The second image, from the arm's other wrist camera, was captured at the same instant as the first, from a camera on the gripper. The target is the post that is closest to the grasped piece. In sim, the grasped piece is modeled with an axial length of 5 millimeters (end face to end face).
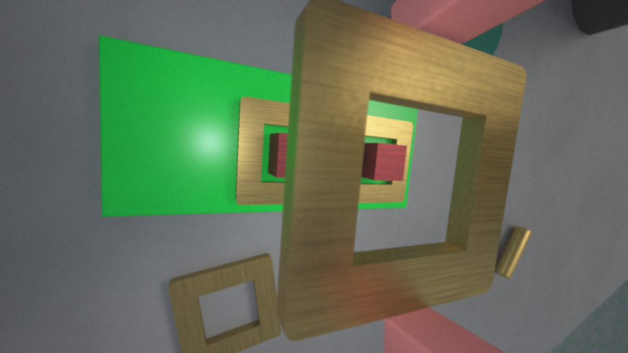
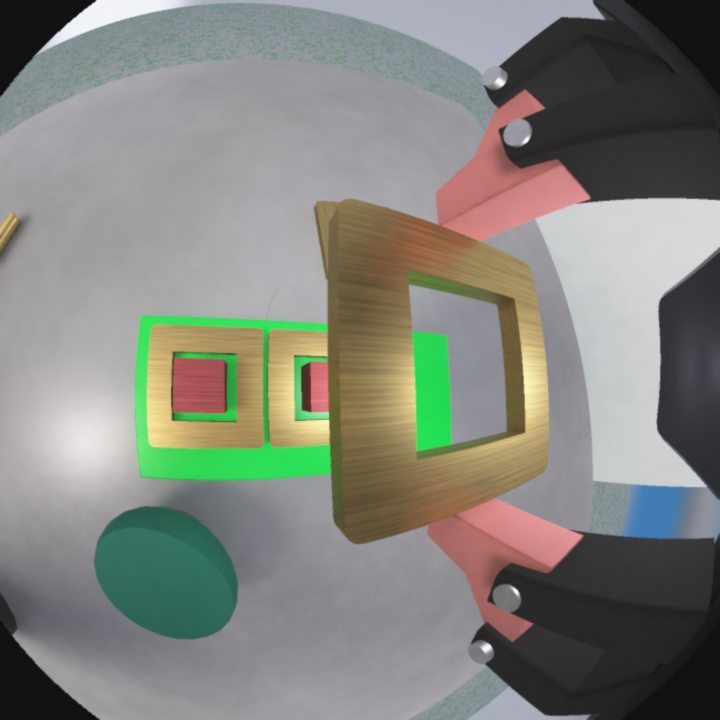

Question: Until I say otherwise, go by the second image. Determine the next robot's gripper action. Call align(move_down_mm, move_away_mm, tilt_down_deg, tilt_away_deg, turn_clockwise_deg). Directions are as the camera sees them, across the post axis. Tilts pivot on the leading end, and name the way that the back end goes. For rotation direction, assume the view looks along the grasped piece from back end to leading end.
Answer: align(0.9, -1.2, 0, 0, 0)
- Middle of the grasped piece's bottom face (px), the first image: (405, 179)
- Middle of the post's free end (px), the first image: (299, 156)
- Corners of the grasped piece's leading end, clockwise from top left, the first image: (295, 8), (501, 74), (469, 280), (274, 322)
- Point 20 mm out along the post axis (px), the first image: (317, 159)
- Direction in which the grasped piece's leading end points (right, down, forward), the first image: [-0.39, -0.13, 0.91]
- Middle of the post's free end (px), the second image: (335, 386)
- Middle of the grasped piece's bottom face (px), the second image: (459, 366)
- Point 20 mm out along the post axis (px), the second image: (355, 384)
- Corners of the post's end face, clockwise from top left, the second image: (310, 361), (357, 362), (358, 410), (311, 412)
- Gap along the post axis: 65 mm
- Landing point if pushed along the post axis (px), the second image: (337, 384)
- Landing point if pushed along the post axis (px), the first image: (296, 158)
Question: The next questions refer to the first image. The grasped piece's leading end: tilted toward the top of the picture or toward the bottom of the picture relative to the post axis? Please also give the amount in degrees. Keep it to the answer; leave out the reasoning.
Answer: 0°
